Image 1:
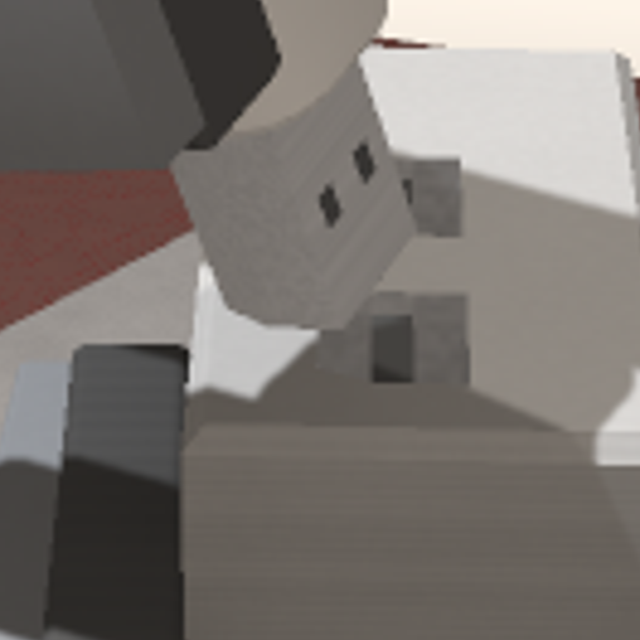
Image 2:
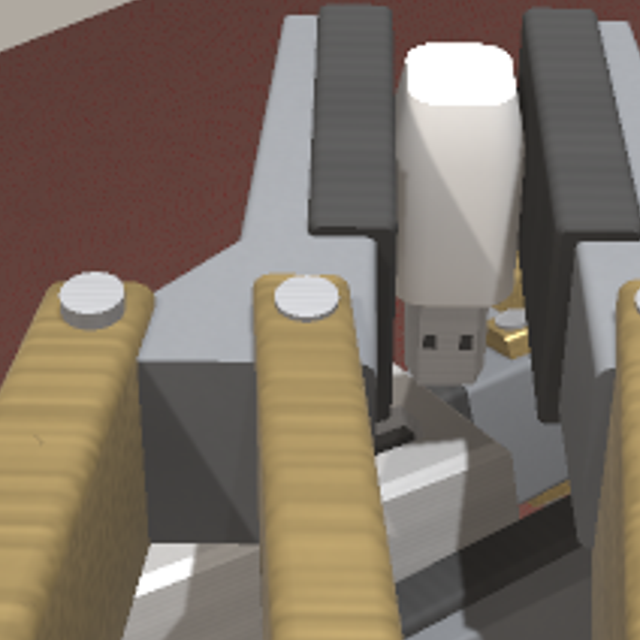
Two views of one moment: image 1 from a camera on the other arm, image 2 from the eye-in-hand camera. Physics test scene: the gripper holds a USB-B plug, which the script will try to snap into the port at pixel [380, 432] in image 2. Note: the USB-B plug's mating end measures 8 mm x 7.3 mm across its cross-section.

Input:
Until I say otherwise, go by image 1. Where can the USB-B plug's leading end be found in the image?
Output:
(317, 280)
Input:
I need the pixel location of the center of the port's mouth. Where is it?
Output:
(392, 336)
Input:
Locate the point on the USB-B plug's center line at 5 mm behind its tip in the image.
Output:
(286, 194)
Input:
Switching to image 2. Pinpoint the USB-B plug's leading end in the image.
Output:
(444, 361)
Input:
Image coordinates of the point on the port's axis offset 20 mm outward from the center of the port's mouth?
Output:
(354, 251)
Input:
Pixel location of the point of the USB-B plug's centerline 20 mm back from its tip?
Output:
(453, 200)
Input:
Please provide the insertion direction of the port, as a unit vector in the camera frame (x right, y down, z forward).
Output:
[0.13, 0.95, 0.27]
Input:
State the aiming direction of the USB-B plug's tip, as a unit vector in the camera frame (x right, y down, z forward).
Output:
[-0.02, 0.85, 0.52]
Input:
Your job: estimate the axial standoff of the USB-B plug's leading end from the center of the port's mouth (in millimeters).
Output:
7 mm
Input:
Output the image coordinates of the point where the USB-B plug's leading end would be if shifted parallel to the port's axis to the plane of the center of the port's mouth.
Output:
(452, 426)
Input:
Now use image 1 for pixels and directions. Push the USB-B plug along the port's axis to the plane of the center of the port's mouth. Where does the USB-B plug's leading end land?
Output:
(315, 405)
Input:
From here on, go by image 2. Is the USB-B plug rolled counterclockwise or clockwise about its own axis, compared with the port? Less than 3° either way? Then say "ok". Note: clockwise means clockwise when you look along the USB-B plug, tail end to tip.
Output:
Clockwise
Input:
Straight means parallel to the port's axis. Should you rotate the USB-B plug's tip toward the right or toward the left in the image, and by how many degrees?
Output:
Toward the right, 8°
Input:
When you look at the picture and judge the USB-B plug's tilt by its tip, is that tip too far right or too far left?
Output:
The tip is too far left.
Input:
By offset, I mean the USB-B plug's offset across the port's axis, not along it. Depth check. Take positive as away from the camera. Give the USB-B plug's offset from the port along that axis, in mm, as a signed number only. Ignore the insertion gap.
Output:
-1
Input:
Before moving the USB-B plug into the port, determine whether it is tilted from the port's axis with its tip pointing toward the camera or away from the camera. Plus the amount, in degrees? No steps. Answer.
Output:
Away, 16°
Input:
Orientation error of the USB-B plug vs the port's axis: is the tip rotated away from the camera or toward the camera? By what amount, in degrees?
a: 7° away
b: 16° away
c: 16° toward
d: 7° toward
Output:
b
